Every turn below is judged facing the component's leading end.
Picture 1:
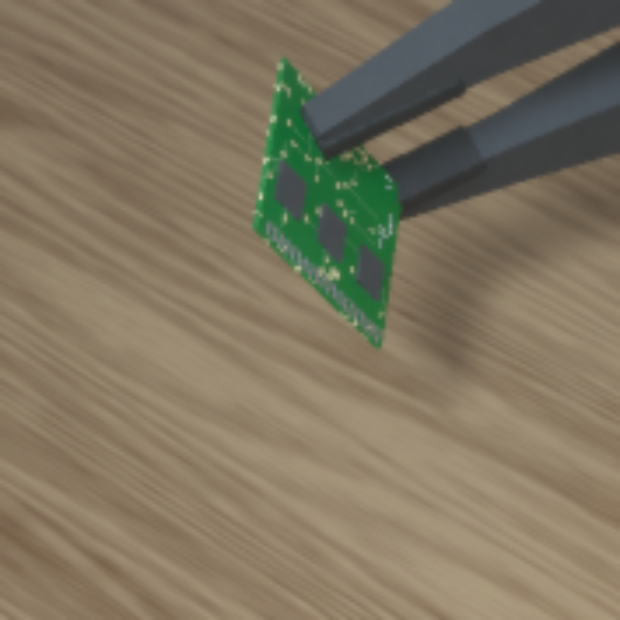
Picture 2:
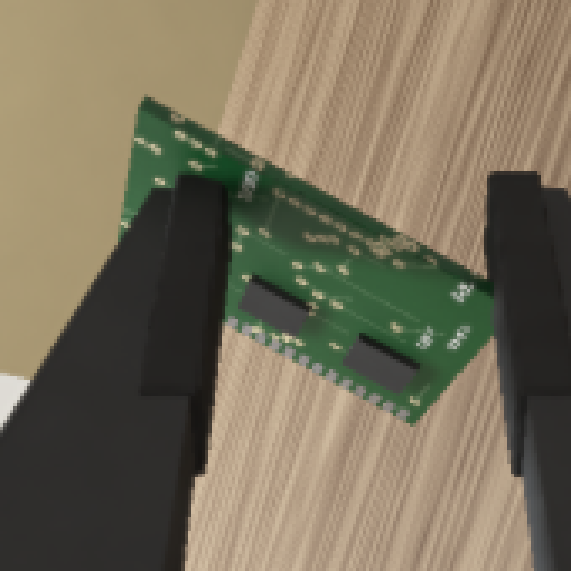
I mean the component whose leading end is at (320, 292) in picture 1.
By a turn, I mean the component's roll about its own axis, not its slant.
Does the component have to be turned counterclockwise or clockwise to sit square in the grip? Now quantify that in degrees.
Clockwise, 26.1 degrees

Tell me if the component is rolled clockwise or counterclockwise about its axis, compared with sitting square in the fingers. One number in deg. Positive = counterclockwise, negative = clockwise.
+26.1
